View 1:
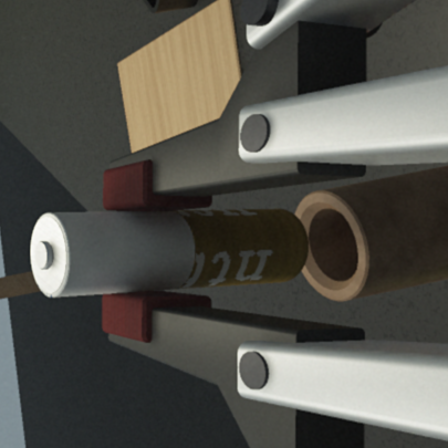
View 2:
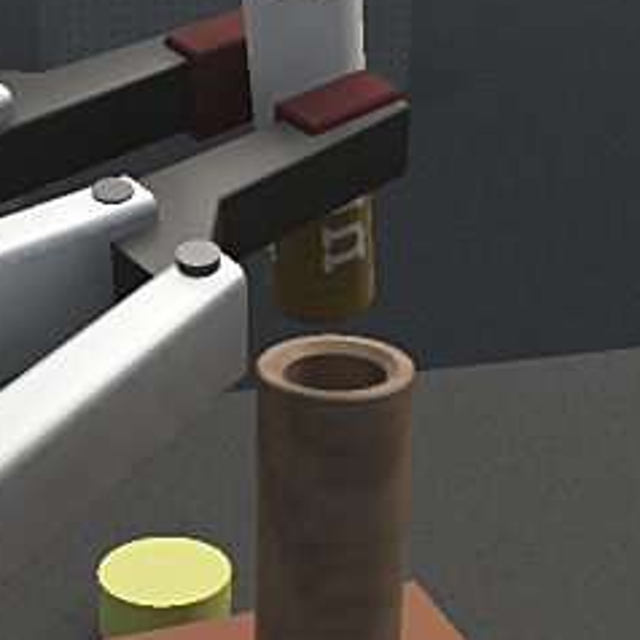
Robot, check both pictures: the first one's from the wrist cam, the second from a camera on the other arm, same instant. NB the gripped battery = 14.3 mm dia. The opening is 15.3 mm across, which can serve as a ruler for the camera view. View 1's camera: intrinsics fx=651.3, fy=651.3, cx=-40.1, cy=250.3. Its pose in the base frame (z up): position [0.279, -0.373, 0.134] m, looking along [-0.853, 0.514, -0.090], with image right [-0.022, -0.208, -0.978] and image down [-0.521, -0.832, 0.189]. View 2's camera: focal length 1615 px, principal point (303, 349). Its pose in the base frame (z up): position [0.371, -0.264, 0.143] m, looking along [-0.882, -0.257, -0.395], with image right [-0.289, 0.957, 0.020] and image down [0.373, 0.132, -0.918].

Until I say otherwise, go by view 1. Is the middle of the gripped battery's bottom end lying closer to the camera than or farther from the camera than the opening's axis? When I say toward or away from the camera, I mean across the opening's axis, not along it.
closer
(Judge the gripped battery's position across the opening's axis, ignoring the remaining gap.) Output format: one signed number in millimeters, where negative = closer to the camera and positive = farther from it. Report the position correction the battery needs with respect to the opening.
5.6
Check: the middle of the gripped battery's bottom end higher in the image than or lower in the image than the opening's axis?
higher
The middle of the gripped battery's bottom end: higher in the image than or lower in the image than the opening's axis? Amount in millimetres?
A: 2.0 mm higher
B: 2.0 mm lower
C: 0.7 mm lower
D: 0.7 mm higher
A
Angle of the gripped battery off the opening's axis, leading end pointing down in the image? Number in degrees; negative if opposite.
7
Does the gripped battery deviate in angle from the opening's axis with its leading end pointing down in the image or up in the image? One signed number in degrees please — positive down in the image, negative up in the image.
7
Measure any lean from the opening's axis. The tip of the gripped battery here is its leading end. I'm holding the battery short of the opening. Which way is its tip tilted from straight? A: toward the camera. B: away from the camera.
B
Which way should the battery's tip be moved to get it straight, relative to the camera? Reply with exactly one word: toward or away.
toward
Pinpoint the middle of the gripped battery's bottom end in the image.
(279, 245)
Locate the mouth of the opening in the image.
(325, 246)
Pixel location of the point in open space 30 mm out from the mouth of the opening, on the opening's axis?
(186, 274)
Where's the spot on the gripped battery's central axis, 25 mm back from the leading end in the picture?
(171, 249)
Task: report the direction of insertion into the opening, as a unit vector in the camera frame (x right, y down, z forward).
[0.98, -0.19, 0.09]
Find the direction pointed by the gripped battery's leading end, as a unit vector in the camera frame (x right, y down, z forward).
[0.94, -0.03, 0.33]
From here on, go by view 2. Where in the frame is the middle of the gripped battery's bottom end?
(322, 295)
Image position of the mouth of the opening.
(335, 364)
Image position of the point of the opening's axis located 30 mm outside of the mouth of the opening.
(341, 165)
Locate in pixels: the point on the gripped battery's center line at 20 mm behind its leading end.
(314, 172)
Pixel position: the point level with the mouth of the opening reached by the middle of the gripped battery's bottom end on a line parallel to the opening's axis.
(320, 380)
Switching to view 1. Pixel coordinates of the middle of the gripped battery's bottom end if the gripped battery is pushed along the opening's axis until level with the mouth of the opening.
(341, 233)
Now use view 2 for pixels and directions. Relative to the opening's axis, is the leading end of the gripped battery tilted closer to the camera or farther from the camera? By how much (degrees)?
16° farther
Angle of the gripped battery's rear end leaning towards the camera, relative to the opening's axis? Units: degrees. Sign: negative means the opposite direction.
16
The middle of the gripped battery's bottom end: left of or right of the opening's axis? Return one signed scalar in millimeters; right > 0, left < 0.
-2.2
